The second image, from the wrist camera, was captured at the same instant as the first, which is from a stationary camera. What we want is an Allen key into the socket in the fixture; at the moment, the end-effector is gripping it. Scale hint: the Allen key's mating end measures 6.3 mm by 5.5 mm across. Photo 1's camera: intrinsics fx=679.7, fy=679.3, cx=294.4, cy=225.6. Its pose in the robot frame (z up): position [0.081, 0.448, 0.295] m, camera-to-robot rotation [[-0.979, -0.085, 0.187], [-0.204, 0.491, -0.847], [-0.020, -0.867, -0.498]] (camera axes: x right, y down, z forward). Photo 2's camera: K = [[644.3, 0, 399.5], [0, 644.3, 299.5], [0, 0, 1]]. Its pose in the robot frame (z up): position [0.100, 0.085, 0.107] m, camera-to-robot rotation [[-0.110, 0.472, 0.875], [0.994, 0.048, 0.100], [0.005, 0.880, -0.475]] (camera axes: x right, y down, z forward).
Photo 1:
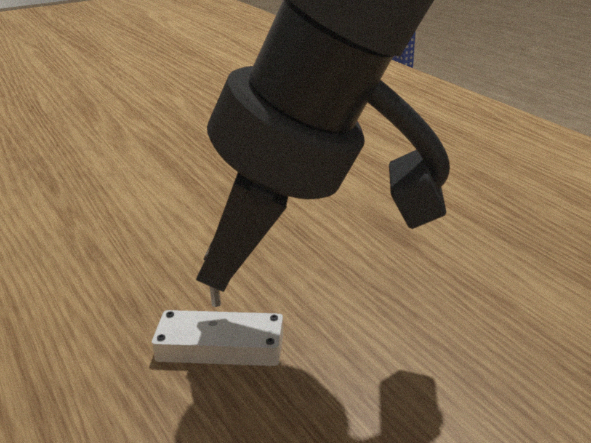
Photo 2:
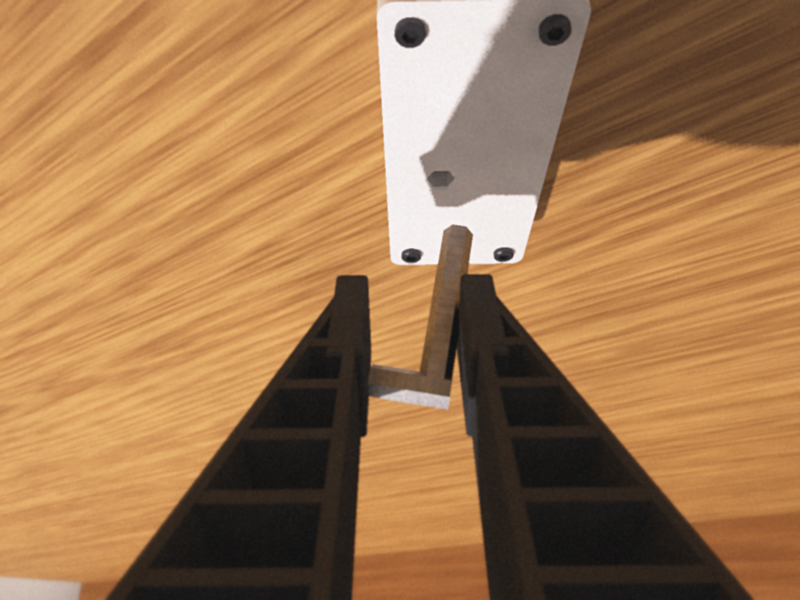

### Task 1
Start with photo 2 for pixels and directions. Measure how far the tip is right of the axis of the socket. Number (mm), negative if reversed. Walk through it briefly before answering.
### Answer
Tip at [458, 230], socket at [440, 180]
Gap along the axis ≈ 16.7 mm
Pushed straight in, it lands at [454, 167]
Its miss has a component of 14.8 px right
Scale that way ≈ 4.52 px/mm
Offset = 14.8 / 4.52 = 3.3 mm
So: +3.3
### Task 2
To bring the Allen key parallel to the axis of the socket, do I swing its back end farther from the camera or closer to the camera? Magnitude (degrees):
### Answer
closer, 3°
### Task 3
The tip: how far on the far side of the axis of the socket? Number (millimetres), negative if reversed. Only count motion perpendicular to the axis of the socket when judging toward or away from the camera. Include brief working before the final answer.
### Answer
Photo 2: tip at [458, 230], socket at [440, 180]
Photo 1: tip at [216, 305], socket at [213, 322]
Let g be the gap along the axis, d the offset away from photo 2's camera, and s the offset to the right in photo 2
s ≈ 3.3 mm
In photo 2 it looks 10.5 mm out along the axis: 0.78 g + 0.63 d - 0.01 s = 10.5
In photo 1 it looks 3.5 mm across the axis (right is positive): -0.99 d - 0.16 s = 3.5
Solving: g = 16.8 mm, d = -4.1 mm
So: -4.1
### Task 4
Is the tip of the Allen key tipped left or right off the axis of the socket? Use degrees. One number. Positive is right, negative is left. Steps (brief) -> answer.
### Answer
Tip at [458, 230]
30 mm back along its center line: [437, 367]
If it were straight, that would be at [466, 365]
The difference has a component of 29.5 px left
At about 5.38 px/mm, that's 29.5 / 5.38 = 5.5 mm
Its back end leans asin(5.5 / 30) = 11° that way, so its tip points right
So: +11
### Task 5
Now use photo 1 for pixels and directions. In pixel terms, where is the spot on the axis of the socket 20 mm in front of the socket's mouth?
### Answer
[210, 298]
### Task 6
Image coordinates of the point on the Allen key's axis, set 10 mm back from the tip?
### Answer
[214, 291]
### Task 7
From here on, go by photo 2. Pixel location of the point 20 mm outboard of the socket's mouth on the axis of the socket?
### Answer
[444, 255]
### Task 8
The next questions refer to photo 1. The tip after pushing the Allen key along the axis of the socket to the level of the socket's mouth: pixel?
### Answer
[218, 325]
